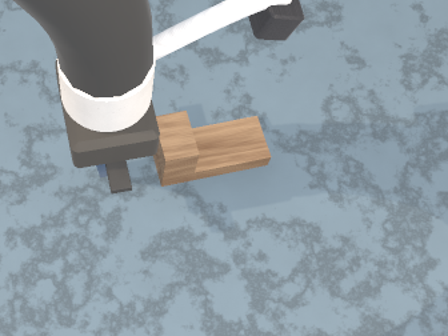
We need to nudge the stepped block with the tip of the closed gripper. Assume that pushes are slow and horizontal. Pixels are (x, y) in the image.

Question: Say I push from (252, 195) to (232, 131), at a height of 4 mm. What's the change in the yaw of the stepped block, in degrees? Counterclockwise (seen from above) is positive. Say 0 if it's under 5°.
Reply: 43
